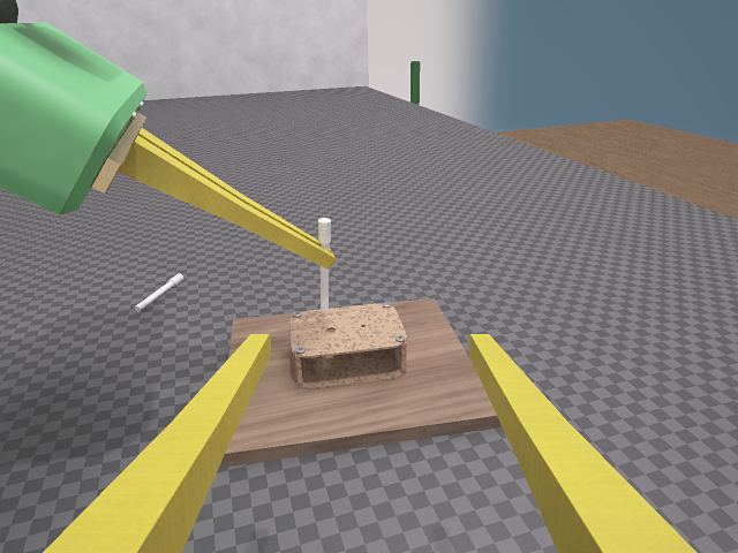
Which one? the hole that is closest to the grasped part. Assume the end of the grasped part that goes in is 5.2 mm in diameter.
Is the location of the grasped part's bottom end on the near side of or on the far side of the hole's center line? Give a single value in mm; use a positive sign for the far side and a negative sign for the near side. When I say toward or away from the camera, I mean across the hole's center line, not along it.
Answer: -0.3
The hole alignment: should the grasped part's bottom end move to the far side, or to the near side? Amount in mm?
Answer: far side, 0.3 mm
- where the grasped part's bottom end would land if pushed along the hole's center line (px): (325, 330)
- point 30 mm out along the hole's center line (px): (327, 288)
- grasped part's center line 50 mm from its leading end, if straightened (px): (319, 236)
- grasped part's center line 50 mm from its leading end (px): (324, 235)
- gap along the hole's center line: 14.8 mm
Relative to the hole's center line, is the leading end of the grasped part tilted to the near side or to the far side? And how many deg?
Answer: near side, 1°
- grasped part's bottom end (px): (324, 310)
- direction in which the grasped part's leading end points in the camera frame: [-0.04, 0.90, 0.43]
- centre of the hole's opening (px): (330, 329)
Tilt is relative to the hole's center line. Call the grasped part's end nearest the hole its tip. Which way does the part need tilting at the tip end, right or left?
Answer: Right
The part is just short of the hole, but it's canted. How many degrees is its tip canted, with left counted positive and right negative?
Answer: +4°
